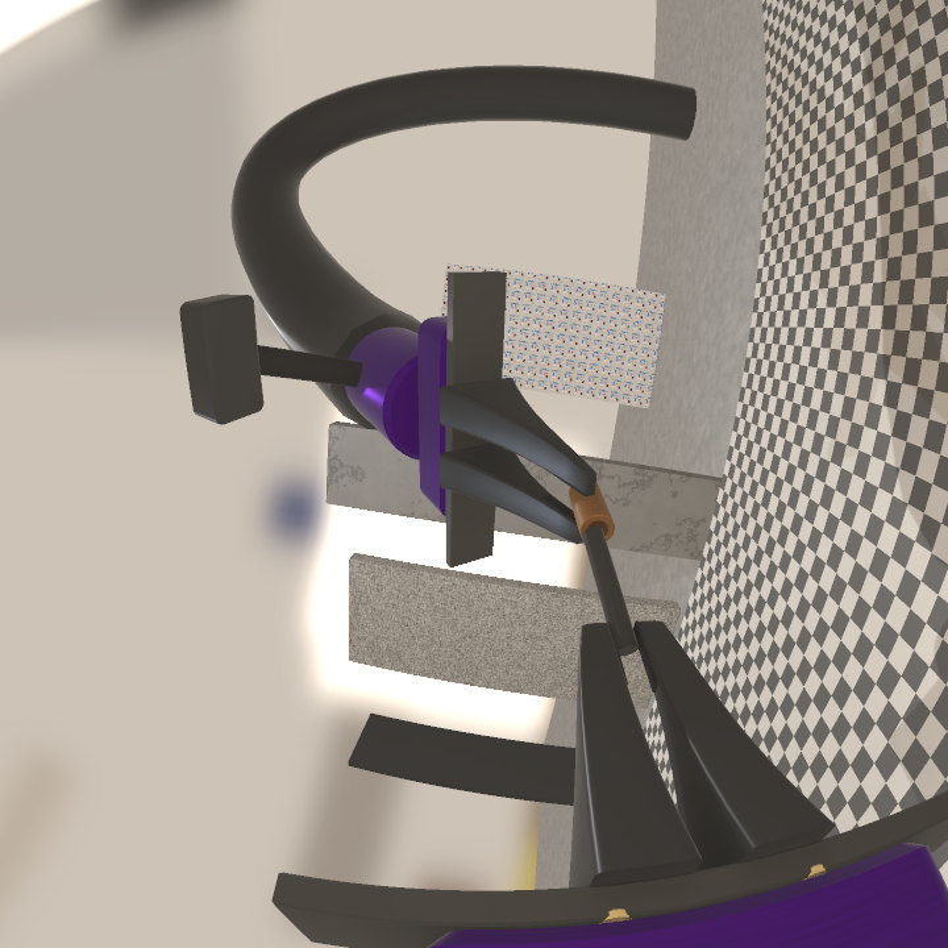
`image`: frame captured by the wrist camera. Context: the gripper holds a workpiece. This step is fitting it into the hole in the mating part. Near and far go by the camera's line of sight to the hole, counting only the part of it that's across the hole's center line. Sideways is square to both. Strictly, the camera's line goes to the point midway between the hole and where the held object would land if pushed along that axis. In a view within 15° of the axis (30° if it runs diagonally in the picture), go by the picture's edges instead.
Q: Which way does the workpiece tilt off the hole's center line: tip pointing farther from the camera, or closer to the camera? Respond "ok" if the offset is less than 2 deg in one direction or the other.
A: closer
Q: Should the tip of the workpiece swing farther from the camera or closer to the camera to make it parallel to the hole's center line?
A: farther
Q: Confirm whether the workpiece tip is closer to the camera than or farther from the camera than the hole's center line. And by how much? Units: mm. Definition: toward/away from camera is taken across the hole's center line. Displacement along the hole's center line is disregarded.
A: closer, 1.7 mm
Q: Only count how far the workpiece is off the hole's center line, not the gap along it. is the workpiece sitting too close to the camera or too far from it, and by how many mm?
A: too close to the camera, 1.7 mm
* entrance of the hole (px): [597, 530]
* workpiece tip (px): [592, 533]
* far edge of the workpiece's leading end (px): [594, 538]
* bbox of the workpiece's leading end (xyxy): [582, 526, 602, 539]
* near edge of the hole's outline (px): [594, 521]
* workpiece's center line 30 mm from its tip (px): [618, 623]
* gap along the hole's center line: 2.7 mm
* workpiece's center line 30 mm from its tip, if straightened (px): [613, 598]
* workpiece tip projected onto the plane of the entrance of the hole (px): [590, 528]
